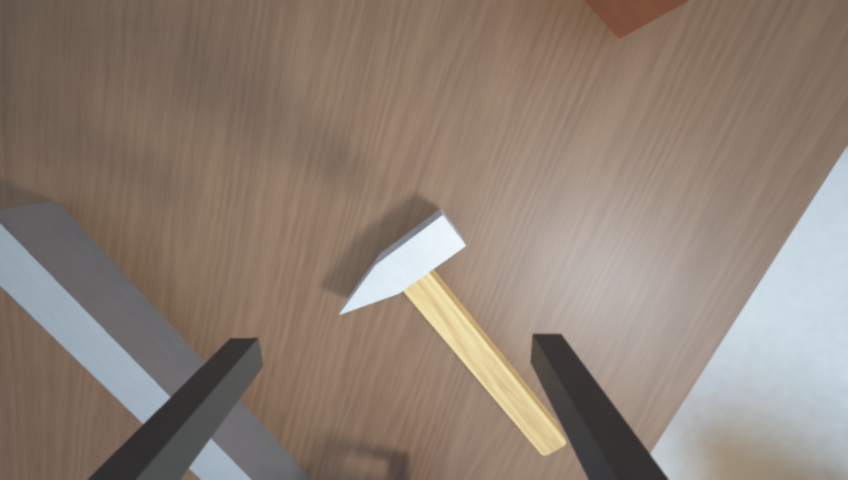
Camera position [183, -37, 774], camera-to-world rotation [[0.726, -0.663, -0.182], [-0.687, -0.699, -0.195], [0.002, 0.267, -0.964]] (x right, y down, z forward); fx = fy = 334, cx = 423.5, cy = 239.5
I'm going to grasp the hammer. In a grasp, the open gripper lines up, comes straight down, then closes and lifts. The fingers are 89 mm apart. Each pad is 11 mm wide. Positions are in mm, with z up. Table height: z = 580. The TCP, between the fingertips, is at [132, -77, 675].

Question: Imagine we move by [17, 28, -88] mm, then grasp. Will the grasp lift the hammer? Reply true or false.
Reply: false

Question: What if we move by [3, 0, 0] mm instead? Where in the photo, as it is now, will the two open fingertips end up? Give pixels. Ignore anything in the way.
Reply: [268, 343] and [535, 340]

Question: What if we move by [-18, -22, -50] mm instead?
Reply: [321, 340] and [498, 338]

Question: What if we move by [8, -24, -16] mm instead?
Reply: [342, 351] and [571, 347]

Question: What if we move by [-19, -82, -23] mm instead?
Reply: [398, 458] and [592, 455]

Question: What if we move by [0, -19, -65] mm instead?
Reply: [348, 301] and [515, 298]

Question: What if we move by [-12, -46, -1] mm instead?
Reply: [341, 445] and [581, 442]

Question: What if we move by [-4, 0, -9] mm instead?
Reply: [267, 341] and [512, 337]

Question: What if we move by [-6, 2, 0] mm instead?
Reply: [246, 356] and [510, 352]
